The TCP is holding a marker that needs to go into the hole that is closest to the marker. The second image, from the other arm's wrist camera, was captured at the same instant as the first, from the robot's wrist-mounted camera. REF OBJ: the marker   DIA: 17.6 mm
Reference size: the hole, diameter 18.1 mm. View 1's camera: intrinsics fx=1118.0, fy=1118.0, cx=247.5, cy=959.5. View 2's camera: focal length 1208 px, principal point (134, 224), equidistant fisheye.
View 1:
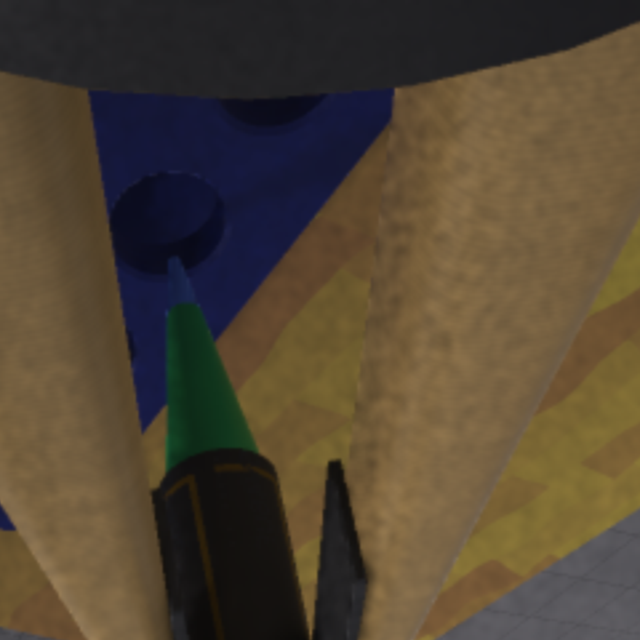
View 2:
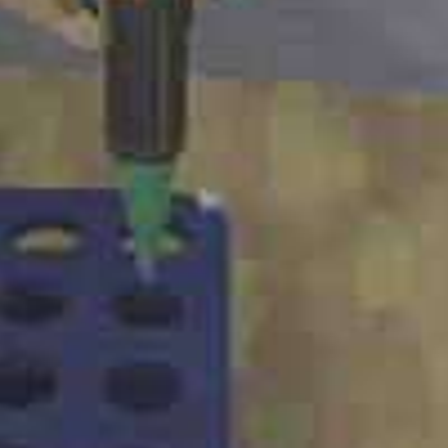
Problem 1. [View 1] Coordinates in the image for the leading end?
(174, 261)
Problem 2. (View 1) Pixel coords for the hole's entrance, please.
(168, 230)
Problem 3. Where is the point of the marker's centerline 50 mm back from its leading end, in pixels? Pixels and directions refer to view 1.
(230, 554)
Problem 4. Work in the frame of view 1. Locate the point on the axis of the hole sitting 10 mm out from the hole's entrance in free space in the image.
(179, 284)
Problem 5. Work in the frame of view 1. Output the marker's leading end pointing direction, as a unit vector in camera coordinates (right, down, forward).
[-0.17, -0.96, 0.21]
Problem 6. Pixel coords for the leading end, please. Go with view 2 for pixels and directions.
(147, 283)
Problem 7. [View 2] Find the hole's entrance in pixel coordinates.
(148, 302)
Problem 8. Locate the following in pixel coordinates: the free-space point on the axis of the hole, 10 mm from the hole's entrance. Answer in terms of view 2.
(148, 269)
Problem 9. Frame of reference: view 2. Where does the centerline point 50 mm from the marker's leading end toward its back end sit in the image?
(146, 100)
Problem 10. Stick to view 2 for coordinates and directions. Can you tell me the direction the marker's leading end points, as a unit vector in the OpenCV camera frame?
[0.01, 0.81, 0.59]
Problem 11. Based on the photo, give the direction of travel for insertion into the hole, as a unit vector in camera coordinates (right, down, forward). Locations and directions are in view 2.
[0.01, 0.81, 0.59]
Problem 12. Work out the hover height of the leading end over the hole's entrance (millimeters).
6 mm
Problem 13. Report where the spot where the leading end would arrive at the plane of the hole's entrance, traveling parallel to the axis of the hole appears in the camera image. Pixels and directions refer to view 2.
(147, 302)
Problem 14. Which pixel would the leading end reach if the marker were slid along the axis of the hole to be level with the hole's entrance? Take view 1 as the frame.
(167, 229)
